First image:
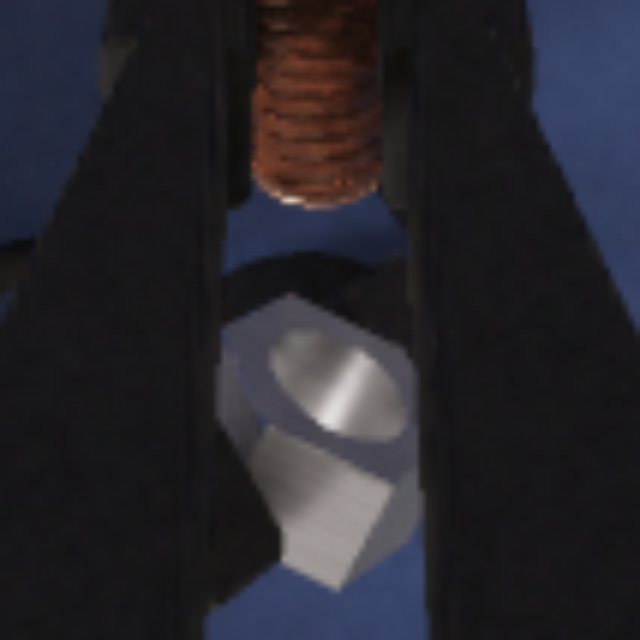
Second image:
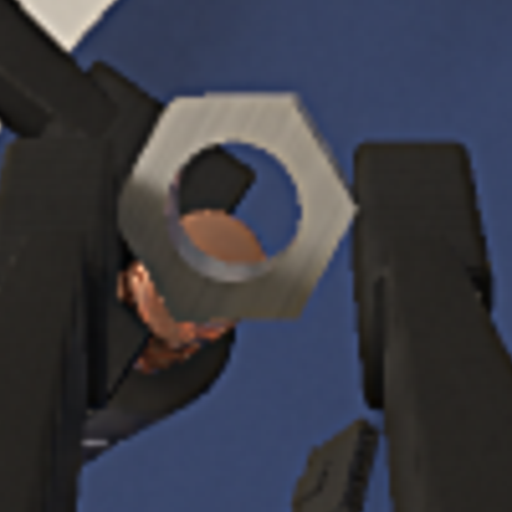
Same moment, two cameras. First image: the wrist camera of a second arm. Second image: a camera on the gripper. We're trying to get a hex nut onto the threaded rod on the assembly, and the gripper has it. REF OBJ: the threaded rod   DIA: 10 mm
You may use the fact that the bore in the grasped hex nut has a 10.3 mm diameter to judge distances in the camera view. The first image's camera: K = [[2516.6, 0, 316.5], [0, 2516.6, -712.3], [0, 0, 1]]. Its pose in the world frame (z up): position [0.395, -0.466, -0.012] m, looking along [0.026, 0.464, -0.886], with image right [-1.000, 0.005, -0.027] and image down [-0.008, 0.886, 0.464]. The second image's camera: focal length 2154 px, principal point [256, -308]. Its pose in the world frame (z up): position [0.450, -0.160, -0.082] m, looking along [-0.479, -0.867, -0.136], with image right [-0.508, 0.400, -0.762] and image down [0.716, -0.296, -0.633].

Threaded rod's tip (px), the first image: [319, 164]
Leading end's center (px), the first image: [339, 384]
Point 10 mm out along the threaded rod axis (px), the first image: [319, 288]
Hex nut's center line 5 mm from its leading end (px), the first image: [308, 443]
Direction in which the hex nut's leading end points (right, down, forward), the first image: [0.43, -0.89, -0.18]
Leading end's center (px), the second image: [241, 198]
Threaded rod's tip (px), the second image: [213, 268]
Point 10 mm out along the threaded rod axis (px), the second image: [242, 246]
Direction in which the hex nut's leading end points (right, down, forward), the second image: [0.07, 0.12, 0.99]
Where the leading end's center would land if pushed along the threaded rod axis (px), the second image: [196, 235]
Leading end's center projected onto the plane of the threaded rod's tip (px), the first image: [339, 189]

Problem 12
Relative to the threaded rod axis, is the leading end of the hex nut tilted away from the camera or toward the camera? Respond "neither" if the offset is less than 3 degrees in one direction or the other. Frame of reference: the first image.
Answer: Away

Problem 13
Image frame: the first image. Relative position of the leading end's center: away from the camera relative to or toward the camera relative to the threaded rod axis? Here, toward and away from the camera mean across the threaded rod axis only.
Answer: Toward

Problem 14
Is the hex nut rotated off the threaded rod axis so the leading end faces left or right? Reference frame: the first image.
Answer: Right
